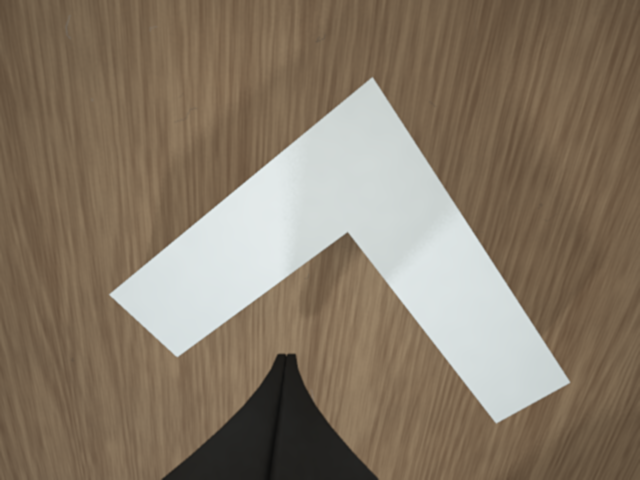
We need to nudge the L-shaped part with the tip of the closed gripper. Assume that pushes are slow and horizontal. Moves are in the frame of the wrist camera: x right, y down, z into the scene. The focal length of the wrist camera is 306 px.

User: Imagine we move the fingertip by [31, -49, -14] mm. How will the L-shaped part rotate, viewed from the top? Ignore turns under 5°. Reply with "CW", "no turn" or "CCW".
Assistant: no turn

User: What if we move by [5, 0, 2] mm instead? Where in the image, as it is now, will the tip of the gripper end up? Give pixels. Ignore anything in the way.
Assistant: [302, 357]
